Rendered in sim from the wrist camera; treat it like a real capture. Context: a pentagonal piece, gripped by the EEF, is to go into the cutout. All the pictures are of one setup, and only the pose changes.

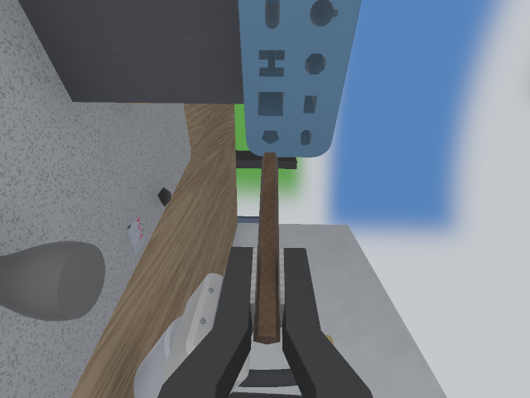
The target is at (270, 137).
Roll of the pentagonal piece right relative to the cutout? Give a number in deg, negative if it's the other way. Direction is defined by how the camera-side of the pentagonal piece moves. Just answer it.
0.0
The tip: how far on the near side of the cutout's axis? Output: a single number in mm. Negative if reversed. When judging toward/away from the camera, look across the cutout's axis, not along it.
0

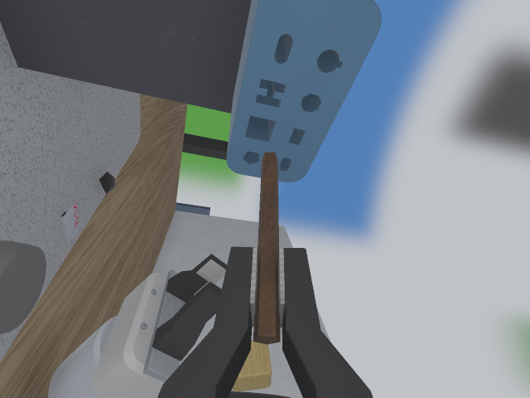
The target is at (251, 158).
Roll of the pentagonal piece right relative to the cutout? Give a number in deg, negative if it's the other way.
-14.7
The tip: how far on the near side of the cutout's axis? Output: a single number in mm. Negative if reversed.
8

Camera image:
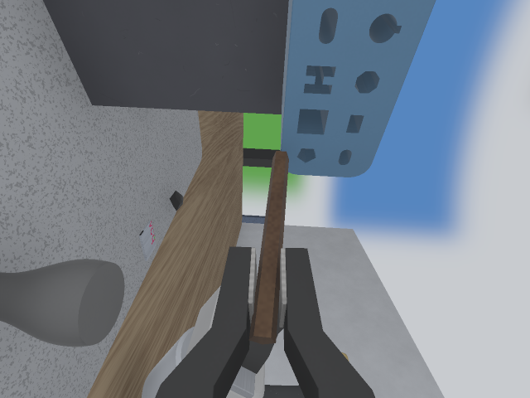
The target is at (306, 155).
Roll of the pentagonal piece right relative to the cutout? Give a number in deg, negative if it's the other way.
-1.2
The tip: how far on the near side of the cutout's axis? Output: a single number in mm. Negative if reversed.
2

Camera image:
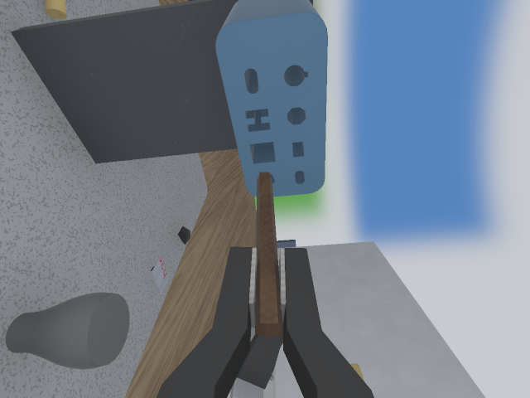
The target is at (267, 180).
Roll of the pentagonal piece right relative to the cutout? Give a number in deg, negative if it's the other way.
7.3
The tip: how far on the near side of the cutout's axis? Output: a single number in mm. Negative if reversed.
11
